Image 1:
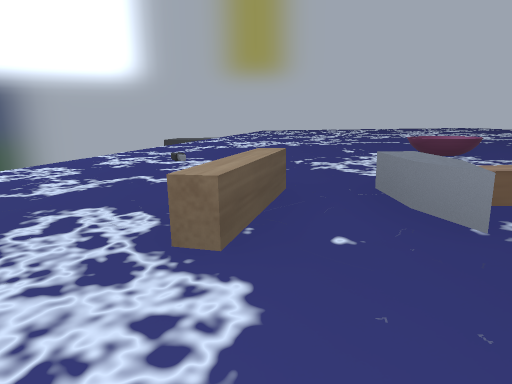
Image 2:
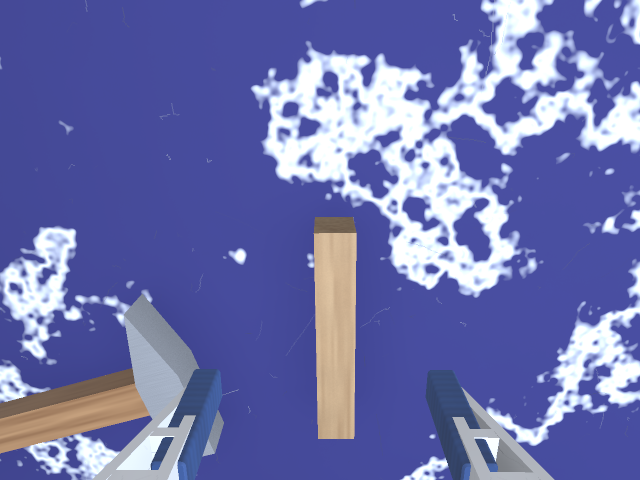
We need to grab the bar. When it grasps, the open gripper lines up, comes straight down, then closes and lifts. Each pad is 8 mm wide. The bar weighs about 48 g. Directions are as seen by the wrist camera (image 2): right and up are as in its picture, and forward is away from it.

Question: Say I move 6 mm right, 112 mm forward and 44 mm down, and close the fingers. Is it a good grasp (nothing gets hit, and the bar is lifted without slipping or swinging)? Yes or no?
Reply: No

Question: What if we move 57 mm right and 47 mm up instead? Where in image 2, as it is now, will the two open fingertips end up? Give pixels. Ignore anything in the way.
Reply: [409, 228] and [614, 228]

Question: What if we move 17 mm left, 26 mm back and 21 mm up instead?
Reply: [126, 333] and [380, 334]
